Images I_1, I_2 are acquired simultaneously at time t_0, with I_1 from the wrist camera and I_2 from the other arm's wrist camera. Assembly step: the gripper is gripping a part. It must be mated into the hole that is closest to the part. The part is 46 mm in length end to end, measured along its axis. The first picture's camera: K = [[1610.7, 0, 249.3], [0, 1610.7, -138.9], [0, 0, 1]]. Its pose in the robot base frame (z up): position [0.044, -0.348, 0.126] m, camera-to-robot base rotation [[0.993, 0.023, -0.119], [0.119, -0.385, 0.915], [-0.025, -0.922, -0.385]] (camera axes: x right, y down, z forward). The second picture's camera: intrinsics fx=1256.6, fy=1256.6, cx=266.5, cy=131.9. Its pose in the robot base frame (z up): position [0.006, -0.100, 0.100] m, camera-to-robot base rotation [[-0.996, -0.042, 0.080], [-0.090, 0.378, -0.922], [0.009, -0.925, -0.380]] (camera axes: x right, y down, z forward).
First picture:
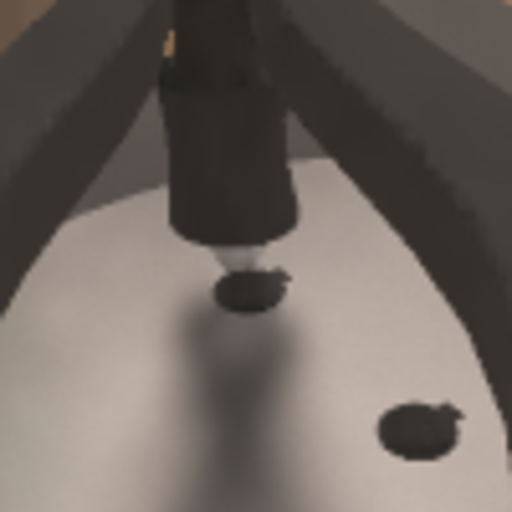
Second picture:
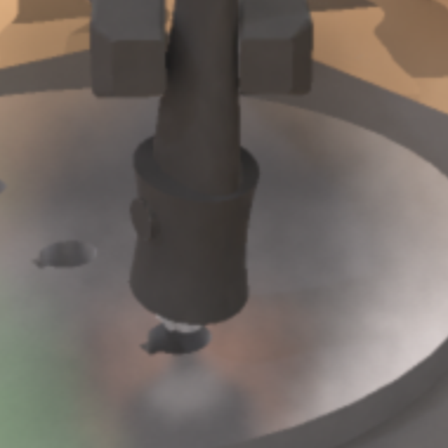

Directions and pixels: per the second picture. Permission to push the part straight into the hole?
Not yet. Tilt the part's rear end 3.6° to the left and 8.3° further from the camera, pivoting on its leading end. Turn it 2.8° anticlockwise, as seen from its rear end. Move the part 0.8 mm to the left and 1.1 mm further from the camera. Then push it straight in.
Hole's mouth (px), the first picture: (249, 290)
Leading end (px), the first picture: (239, 262)
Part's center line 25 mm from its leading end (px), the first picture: (214, 23)
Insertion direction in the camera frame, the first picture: [0.03, 0.92, 0.39]
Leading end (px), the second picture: (186, 321)
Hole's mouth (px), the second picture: (179, 336)
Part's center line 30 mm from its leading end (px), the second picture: (201, 81)
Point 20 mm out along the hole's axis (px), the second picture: (175, 172)
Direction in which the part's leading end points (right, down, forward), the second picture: [-0.08, 0.86, 0.50]
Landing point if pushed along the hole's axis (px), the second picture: (186, 341)
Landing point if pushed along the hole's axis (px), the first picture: (240, 284)
